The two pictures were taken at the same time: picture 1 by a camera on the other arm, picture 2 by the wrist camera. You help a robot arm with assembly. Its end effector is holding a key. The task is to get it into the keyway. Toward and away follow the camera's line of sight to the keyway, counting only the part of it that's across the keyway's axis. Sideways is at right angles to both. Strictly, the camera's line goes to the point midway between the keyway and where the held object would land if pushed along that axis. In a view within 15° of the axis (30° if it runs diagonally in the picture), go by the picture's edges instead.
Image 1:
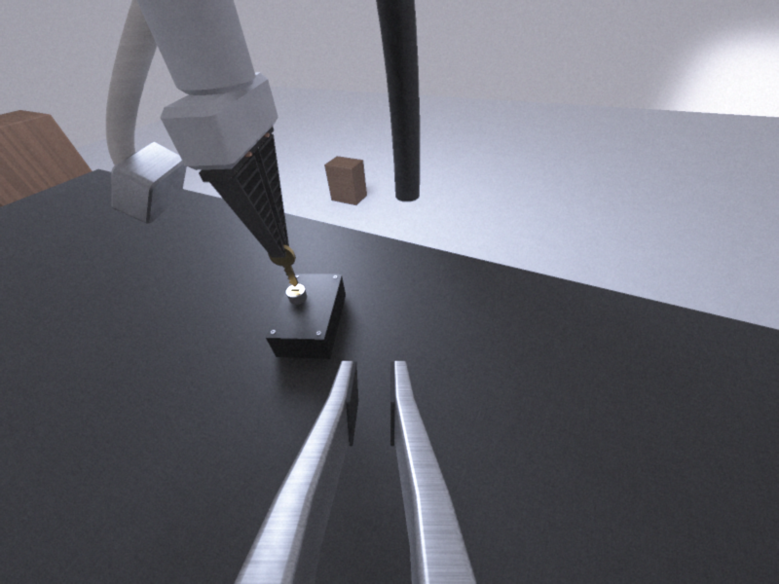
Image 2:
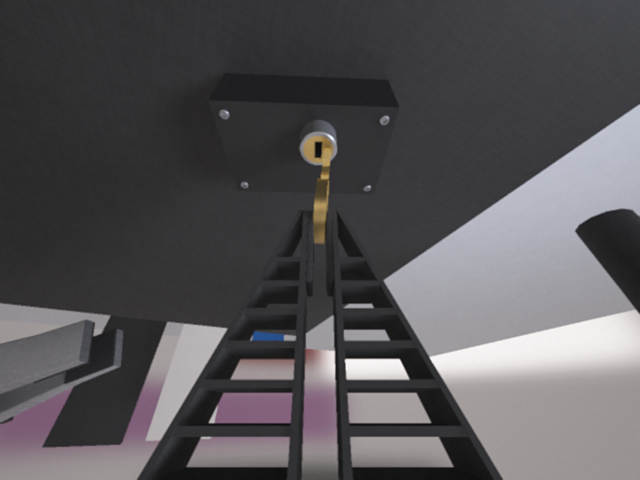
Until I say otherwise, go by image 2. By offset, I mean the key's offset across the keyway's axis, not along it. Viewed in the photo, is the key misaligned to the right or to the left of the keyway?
Right
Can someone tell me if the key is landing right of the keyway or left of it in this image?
It's landing right of it.
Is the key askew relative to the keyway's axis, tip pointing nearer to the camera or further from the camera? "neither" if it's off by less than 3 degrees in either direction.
neither
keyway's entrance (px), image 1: (295, 290)
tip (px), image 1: (295, 285)
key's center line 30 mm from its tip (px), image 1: (285, 262)
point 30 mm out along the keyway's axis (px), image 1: (286, 265)
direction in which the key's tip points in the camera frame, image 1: [0.06, 0.65, 0.76]
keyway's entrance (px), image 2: (318, 150)
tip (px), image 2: (327, 150)
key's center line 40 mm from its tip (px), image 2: (321, 215)
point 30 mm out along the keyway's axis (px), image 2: (317, 195)
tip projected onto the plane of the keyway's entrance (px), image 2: (327, 148)
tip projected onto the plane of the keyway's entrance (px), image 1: (295, 287)
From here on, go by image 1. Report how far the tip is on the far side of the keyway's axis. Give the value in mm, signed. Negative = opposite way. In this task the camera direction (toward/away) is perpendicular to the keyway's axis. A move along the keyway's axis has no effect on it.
4
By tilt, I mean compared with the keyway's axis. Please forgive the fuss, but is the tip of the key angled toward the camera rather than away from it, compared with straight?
No
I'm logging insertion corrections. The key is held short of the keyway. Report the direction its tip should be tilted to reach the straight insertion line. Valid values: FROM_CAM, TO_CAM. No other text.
TO_CAM
